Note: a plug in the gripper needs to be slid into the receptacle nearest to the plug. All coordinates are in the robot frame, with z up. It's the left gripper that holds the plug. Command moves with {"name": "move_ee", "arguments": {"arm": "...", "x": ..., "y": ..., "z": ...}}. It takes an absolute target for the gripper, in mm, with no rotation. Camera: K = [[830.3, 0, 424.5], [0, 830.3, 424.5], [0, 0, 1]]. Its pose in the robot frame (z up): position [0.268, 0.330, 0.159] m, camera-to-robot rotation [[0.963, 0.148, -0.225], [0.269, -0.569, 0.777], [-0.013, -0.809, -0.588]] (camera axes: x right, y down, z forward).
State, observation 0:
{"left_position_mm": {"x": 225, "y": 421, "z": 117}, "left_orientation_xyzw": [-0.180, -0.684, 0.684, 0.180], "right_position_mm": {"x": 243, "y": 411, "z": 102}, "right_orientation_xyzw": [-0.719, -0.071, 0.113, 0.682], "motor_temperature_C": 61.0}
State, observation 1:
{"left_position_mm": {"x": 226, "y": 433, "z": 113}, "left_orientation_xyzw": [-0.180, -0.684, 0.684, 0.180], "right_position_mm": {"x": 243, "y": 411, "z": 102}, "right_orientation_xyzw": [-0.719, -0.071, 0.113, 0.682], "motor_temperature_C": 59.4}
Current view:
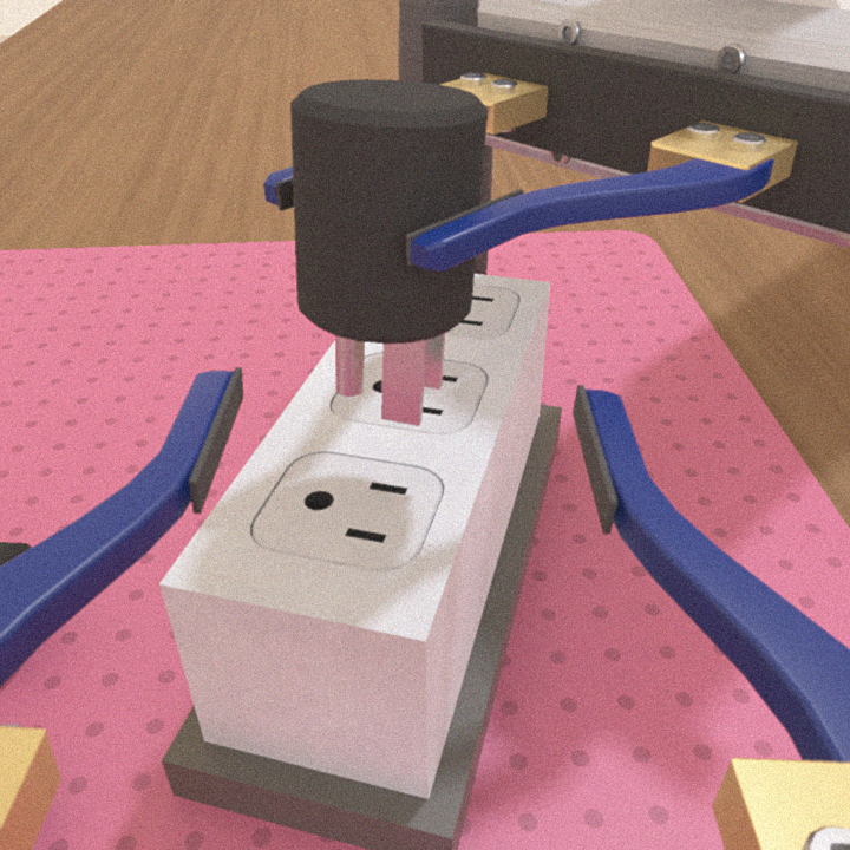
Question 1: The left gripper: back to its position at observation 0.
{"name": "move_ee", "arguments": {"arm": "left", "x": 225, "y": 421, "z": 117}}
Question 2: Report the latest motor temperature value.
59.4 C
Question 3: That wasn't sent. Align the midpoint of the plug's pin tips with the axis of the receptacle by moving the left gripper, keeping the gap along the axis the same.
{"name": "move_ee", "arguments": {"arm": "left", "x": 221, "y": 427, "z": 113}}
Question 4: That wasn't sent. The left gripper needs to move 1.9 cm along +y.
{"name": "move_ee", "arguments": {"arm": "left", "x": 226, "y": 452, "z": 113}}
